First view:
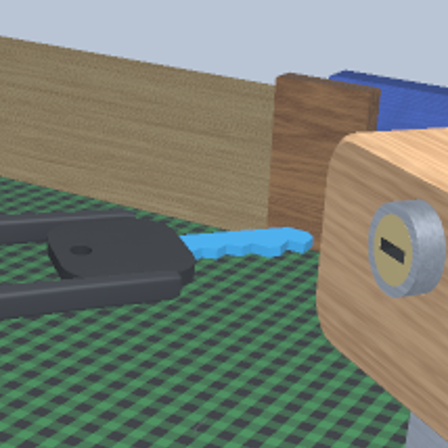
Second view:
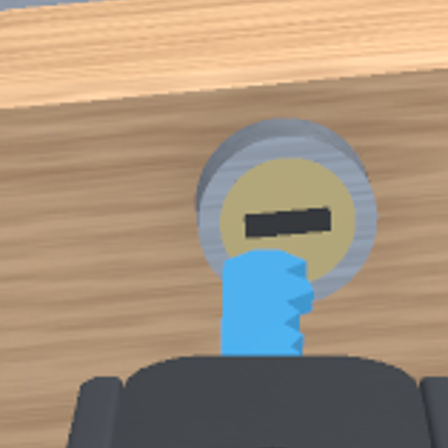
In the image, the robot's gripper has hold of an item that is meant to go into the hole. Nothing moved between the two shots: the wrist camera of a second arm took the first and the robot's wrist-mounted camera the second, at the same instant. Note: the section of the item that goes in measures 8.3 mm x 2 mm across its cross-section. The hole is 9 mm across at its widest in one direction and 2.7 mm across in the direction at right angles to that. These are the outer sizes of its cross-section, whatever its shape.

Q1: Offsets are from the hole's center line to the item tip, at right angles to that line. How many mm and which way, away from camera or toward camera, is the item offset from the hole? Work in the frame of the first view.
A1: 1.8 mm away from the camera.
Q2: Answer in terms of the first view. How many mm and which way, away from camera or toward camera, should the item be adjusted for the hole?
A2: 1.8 mm toward the camera.
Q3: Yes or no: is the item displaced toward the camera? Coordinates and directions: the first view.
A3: No
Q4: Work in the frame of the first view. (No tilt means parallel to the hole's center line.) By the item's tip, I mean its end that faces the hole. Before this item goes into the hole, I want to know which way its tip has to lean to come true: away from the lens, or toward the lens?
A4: Away from the lens
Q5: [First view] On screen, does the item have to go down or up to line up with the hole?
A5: Down
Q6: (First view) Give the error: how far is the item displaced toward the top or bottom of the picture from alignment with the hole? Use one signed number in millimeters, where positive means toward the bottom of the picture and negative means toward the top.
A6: -3.9 mm
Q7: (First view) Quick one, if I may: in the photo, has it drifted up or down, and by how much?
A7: Up, 3.9 mm
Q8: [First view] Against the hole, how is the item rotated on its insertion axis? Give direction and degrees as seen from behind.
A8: Clockwise 4°
